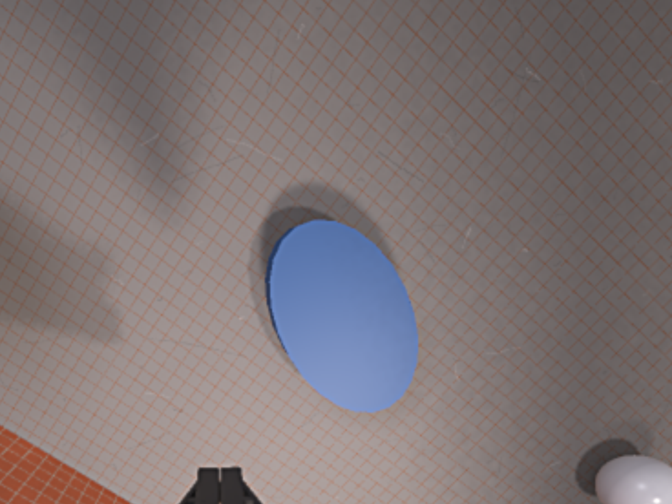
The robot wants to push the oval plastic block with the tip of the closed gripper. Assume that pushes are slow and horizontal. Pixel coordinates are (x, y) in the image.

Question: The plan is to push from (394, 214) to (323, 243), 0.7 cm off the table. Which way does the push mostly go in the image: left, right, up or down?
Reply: left

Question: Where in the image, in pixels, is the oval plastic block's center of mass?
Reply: (340, 319)

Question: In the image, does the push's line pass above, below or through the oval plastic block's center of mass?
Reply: Above it

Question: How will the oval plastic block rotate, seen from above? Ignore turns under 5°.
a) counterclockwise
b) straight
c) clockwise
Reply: a
